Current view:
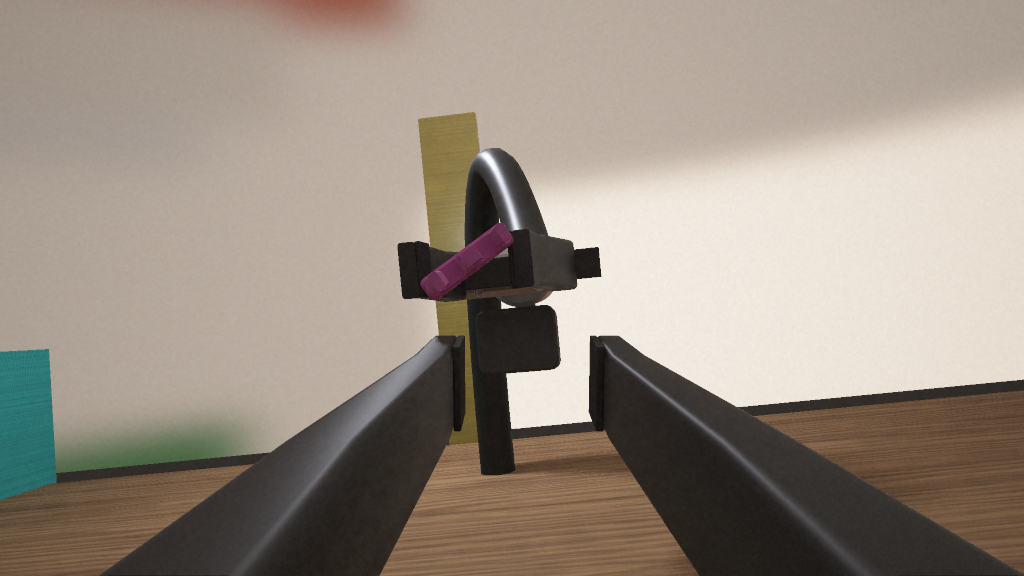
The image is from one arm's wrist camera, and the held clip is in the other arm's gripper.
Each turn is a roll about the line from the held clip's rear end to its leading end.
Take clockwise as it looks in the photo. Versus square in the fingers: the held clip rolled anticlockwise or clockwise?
anticlockwise
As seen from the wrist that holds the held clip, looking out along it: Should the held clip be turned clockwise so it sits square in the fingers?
no
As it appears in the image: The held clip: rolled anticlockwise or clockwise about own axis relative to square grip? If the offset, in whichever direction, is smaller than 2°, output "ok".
anticlockwise
